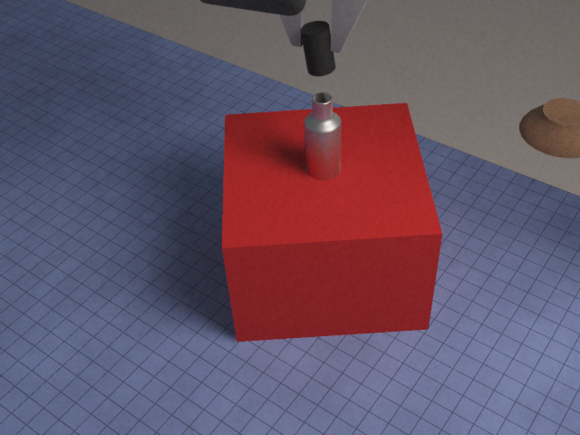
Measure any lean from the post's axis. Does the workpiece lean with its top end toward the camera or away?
away

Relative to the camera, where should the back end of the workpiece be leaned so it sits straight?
Toward the camera

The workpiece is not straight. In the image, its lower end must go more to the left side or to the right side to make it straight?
left

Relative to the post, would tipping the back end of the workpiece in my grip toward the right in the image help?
Yes

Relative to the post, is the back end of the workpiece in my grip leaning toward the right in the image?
No
